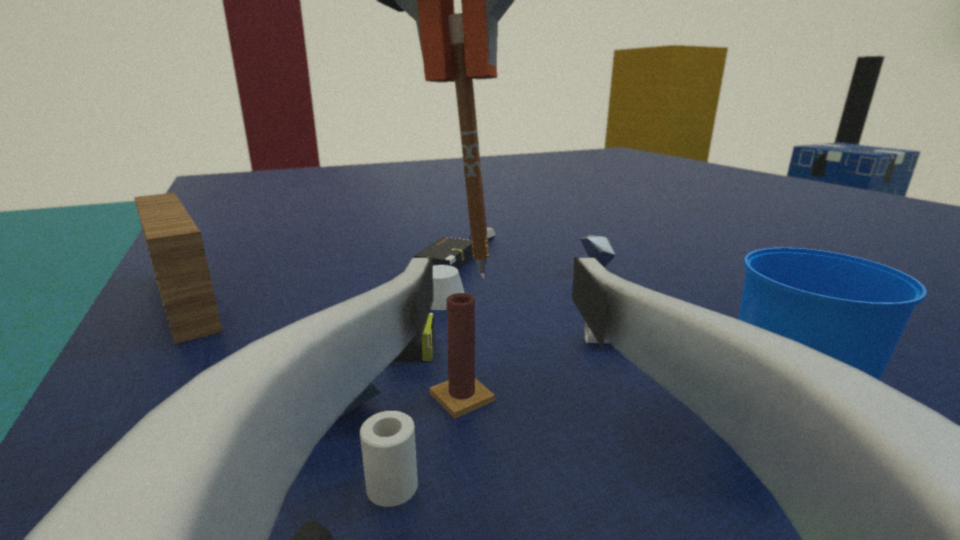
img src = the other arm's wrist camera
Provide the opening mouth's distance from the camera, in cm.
21.4 cm
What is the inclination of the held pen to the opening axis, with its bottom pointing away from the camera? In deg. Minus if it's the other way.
1
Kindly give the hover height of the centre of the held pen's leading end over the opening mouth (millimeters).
2.0
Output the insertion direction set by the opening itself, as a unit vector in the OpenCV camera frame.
[0.00, 0.93, 0.37]
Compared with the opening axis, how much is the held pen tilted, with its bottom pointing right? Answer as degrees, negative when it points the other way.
6
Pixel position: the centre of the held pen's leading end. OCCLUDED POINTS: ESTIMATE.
(483, 278)
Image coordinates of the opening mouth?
(460, 298)
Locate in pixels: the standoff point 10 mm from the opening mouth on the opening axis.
(460, 277)
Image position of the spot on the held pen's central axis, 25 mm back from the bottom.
(478, 229)
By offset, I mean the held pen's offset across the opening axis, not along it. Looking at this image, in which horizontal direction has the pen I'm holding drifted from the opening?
To the right.
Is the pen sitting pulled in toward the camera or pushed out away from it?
Pushed out away from the camera, 19.2 mm.
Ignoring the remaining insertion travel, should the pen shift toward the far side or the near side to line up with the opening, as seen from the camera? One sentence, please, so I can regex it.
It should shift toward the near side.
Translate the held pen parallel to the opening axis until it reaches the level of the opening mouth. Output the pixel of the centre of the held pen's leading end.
(483, 281)
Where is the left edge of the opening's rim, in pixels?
(451, 298)
